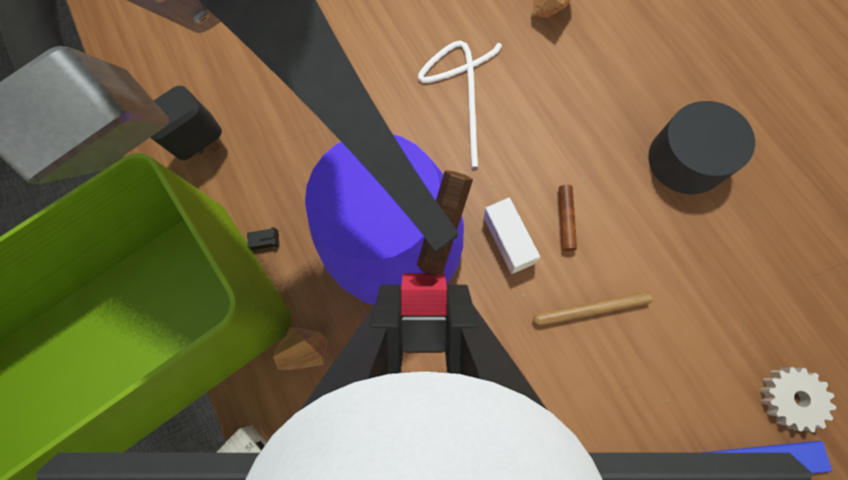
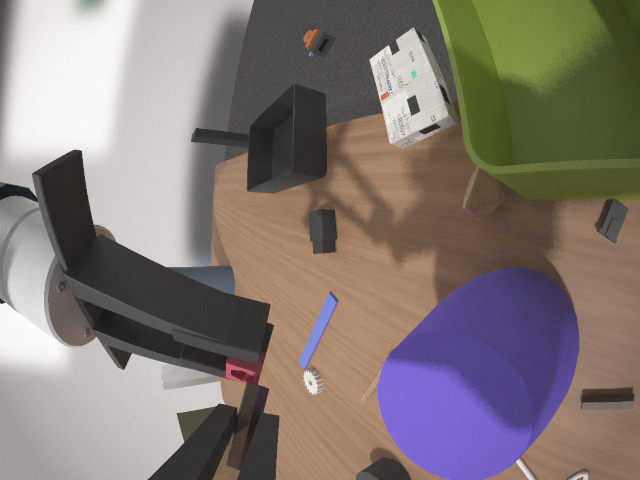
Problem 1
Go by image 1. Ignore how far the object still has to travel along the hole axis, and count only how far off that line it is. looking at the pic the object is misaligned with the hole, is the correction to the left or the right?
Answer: to the left
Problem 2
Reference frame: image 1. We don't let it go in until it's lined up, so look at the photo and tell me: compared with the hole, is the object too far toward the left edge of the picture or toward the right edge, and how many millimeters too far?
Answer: Toward the right edge, 1.9 mm
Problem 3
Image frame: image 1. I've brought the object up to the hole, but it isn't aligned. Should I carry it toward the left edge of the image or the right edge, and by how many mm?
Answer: The left edge, 1.9 mm
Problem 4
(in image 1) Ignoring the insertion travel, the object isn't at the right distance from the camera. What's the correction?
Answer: Bring it closer to the camera.
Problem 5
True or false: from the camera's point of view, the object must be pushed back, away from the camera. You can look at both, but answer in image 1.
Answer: False
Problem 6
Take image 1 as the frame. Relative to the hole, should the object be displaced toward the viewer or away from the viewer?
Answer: Toward the viewer
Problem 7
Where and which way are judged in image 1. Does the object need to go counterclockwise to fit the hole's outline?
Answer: Yes
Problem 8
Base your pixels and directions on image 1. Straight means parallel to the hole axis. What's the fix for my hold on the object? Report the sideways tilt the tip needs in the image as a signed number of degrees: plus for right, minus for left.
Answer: 15.8°
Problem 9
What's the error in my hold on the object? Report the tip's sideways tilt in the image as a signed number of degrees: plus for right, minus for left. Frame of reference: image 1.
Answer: -15.8°
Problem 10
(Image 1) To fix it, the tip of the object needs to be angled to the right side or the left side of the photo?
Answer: It needs to be angled to the right side.
